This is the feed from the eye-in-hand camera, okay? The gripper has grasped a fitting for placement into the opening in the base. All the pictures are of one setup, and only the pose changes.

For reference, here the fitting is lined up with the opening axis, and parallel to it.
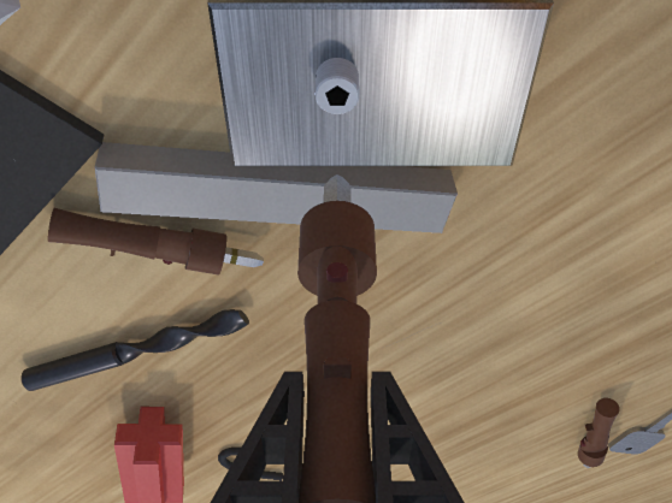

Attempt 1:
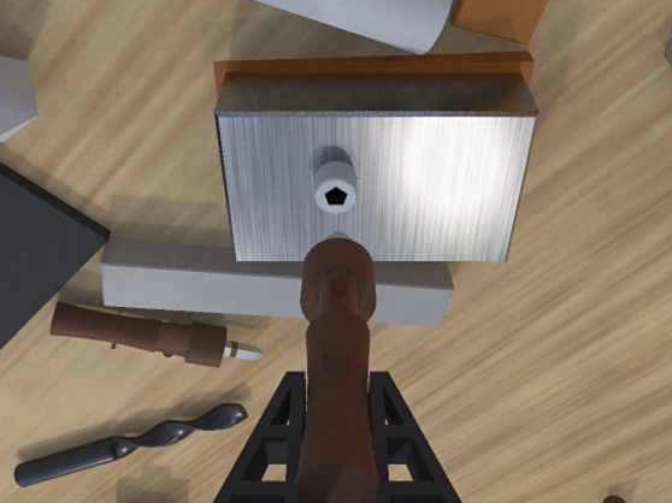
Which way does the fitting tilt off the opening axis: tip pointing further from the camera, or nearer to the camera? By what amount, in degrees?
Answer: Further, 8.7°
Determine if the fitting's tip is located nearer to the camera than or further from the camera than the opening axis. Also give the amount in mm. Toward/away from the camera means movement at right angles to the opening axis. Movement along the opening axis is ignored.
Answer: Nearer, 3.5 mm
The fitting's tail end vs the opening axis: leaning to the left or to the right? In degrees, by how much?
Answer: Left, 0.2°
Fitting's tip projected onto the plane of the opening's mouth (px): (338, 184)

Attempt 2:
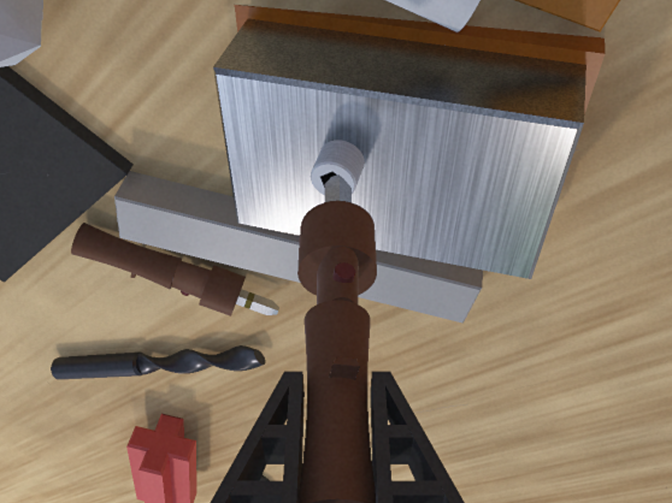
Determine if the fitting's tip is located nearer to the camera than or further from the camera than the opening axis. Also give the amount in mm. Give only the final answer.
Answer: Nearer, 6.7 mm
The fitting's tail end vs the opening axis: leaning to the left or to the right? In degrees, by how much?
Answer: Right, 14.3°
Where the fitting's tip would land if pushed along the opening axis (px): (344, 161)

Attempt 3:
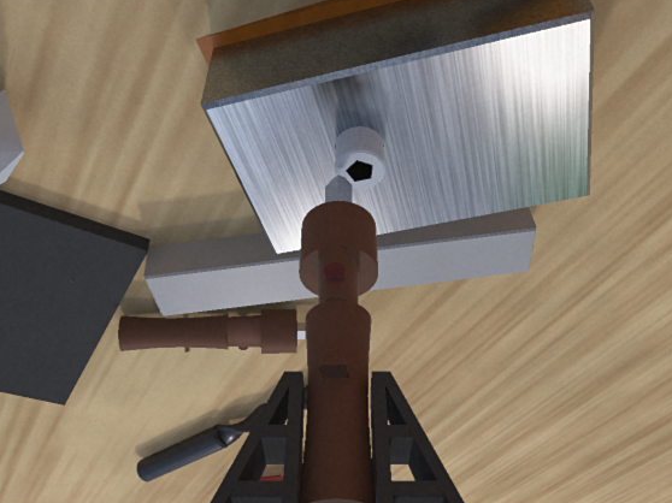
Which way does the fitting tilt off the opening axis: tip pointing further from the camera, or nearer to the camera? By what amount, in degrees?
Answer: Further, 0.1°
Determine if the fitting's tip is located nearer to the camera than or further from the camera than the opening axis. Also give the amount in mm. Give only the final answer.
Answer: Further, 0.5 mm
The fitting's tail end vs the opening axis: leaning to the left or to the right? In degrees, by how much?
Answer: Left, 0.3°
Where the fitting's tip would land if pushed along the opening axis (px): (339, 173)

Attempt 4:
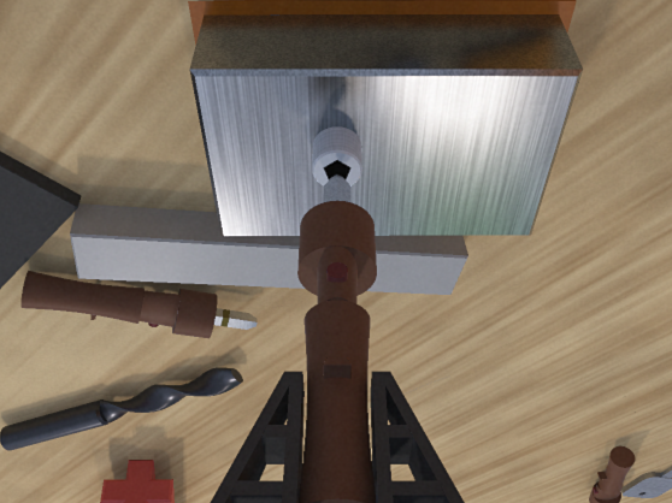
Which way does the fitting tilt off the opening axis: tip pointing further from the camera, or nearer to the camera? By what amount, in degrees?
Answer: 0.0°
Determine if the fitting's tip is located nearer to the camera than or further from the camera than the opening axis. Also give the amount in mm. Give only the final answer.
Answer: 0.0 mm
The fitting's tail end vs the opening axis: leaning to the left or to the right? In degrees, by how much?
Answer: Left, 0.1°
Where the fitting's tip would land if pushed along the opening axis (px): (337, 171)

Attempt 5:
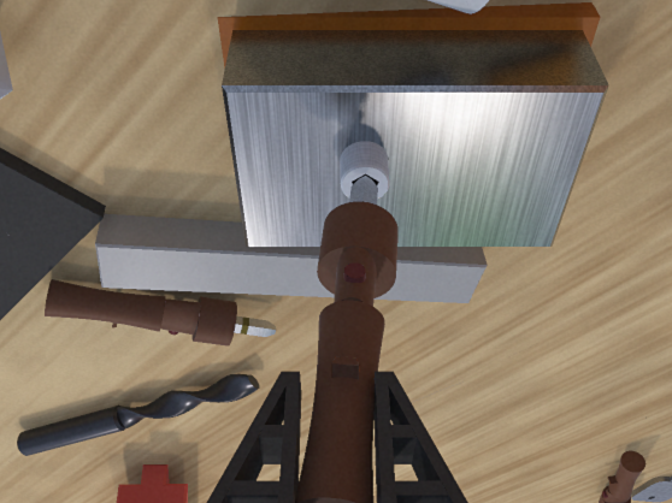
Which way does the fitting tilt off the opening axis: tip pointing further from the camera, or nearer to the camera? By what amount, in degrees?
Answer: Further, 0.5°
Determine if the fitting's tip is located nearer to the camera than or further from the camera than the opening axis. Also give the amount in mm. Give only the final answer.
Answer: Nearer, 3.0 mm
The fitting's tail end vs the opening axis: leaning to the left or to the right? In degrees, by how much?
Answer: Left, 5.2°
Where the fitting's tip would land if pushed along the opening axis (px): (365, 173)

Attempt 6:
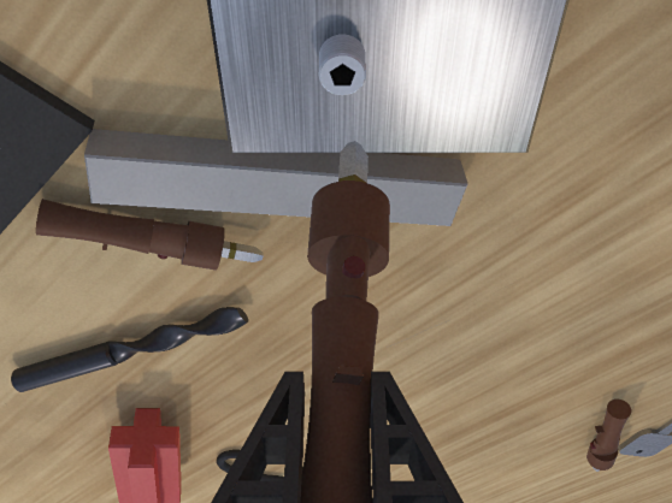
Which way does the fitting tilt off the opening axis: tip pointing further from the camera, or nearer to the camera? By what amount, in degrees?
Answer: Nearer, 10.9°
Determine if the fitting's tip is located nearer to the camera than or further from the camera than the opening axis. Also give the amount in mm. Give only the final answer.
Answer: 0.0 mm
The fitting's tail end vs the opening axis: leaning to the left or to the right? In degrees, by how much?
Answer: Left, 3.3°
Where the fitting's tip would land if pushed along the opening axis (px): (352, 75)

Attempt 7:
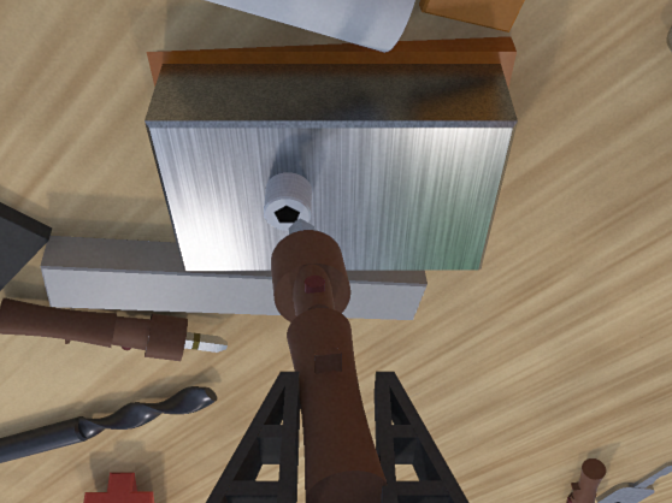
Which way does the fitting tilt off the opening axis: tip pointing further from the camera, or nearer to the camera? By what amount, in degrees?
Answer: Further, 13.7°
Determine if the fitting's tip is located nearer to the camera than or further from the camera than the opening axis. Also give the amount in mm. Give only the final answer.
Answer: Nearer, 0.4 mm
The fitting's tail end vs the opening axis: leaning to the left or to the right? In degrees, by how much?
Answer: Right, 6.5°
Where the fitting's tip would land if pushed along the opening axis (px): (300, 214)
